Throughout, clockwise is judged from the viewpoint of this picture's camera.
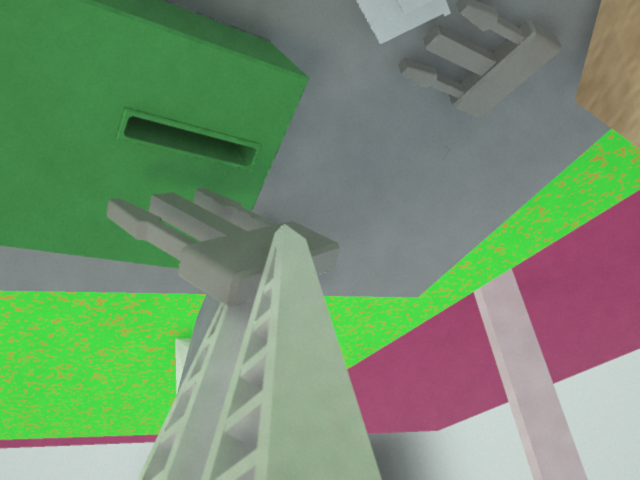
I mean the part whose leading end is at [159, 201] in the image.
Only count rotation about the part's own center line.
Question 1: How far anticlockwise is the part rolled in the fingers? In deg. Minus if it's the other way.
8
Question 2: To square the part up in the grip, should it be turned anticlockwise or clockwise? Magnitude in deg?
clockwise, 8 deg
